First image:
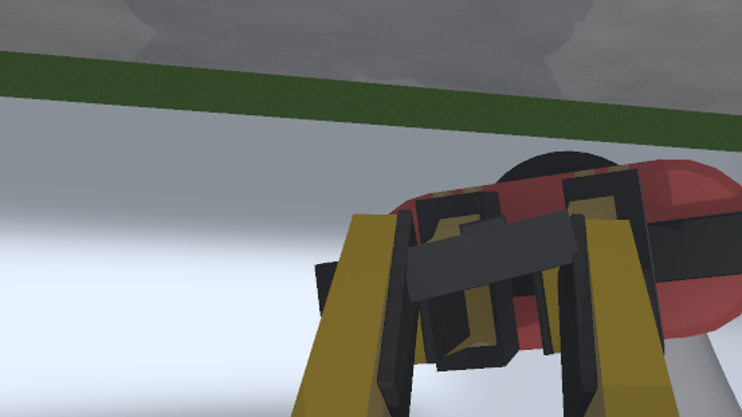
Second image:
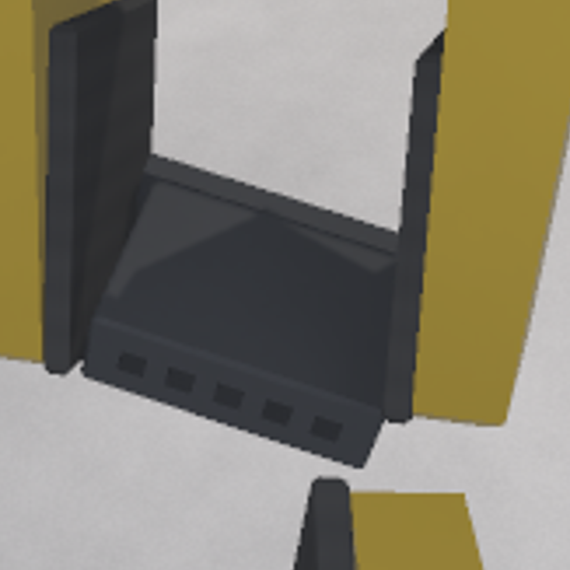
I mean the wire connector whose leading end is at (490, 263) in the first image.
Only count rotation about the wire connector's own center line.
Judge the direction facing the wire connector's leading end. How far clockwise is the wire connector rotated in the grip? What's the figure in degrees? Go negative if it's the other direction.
15
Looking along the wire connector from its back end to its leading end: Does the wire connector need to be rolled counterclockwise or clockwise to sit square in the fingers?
Clockwise
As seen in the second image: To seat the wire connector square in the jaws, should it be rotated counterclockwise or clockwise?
Counterclockwise
